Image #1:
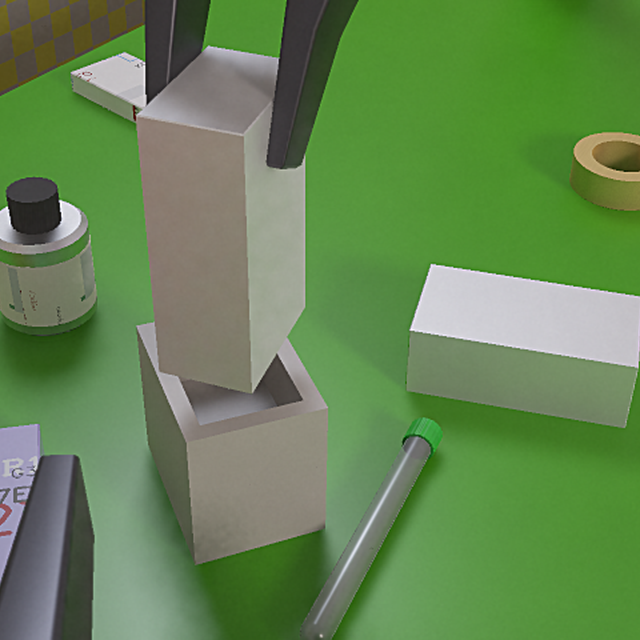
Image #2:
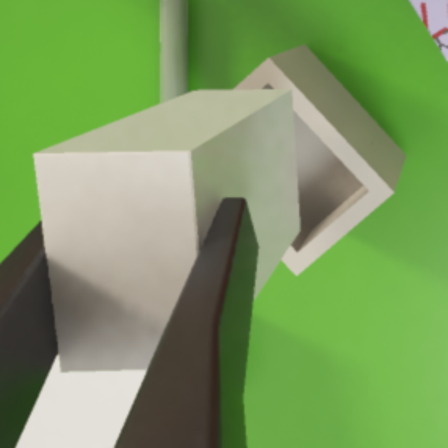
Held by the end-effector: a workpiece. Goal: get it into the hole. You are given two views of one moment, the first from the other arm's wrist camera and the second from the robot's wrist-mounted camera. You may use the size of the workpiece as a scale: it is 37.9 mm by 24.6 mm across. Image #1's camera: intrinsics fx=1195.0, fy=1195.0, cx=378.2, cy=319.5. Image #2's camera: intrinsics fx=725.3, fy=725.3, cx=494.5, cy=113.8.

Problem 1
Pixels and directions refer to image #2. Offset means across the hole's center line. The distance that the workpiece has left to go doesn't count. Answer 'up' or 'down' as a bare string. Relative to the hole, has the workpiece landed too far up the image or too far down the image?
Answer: up

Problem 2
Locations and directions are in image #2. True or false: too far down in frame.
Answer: False

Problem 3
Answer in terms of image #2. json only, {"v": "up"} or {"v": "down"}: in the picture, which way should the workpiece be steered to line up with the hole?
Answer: {"v": "down"}

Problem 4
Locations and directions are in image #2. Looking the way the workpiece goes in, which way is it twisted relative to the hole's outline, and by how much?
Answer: Clockwise, 40°

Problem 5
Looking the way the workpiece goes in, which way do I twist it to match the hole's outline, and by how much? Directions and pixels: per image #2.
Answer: Counterclockwise, 40°

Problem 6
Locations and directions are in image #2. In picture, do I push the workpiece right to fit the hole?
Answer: Yes
